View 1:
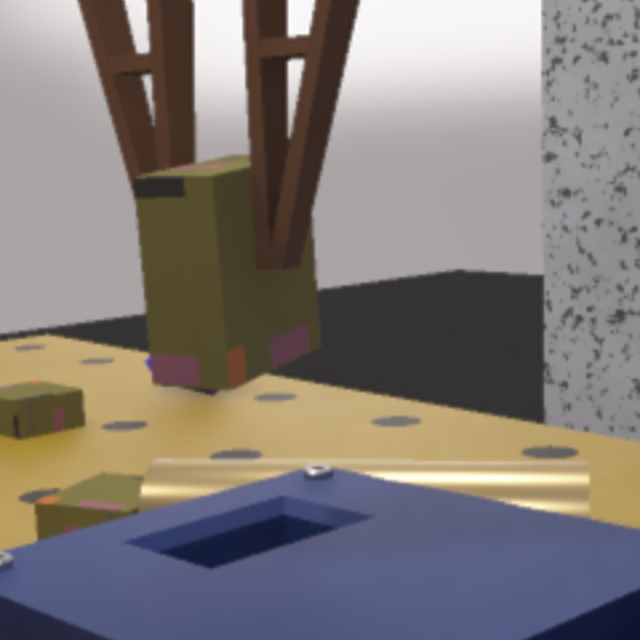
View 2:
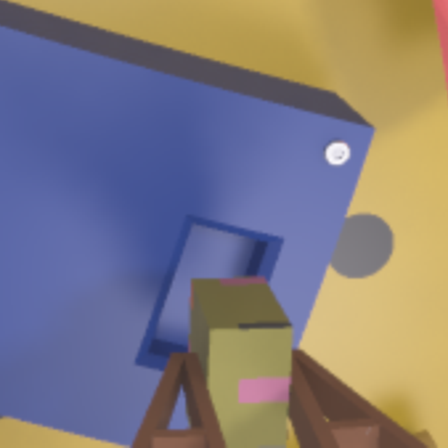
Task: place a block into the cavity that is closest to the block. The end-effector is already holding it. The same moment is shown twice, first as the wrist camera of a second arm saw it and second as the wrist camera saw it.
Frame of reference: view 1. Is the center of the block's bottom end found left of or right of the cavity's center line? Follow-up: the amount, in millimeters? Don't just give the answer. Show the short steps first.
Leading end at [239, 366], cavity at [250, 529]
Gap along the axis ≈ 22.1 mm
Pushed straight in, it lands at [248, 531]
Its miss has a component of 2.3 px left
Scale that way ≈ 7.61 px/mm
Offset = 2.3 / 7.61 = 0.3 mm
=> left, 0.3 mm
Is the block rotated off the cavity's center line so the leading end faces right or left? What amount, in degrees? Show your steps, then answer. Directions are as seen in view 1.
Leading end at [239, 366]
20 mm back along its center line: [227, 210]
If it were straight, that would be at [231, 209]
The difference has a component of 4.5 px left
At about 8.01 px/mm, that's 4.5 / 8.01 = 0.6 mm
Its back end leans asin(0.6 / 20) = 2° that way, so its leading end points right
=> right, 2°
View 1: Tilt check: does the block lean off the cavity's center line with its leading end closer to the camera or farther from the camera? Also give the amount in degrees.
farther, 4°
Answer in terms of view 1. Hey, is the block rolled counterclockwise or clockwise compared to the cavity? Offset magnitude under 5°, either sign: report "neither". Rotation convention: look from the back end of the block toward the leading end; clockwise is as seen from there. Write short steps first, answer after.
Across its leading end, its midline runs from [202, 363] to [277, 368]
Matched to the cavity, that would run from [210, 361] to [270, 371]
So it's rolled about 16° counterclockwise
=> counterclockwise
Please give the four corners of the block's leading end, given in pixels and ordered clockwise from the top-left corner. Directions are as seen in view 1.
[152, 385], [248, 343], [321, 347], [229, 391]
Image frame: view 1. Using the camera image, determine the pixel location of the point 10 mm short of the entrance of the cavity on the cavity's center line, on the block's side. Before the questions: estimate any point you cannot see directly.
[246, 455]
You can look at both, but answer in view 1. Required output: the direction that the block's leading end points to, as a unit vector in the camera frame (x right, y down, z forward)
[0.09, 0.96, 0.25]
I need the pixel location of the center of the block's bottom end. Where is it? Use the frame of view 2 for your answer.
[224, 346]
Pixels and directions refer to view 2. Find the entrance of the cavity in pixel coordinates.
[209, 302]
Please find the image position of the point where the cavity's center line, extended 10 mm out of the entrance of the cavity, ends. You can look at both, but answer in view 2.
[216, 324]
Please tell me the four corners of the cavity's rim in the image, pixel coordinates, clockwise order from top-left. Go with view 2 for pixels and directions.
[194, 227], [270, 246], [223, 374], [148, 357]
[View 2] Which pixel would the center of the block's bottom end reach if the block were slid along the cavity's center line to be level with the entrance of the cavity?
[207, 296]
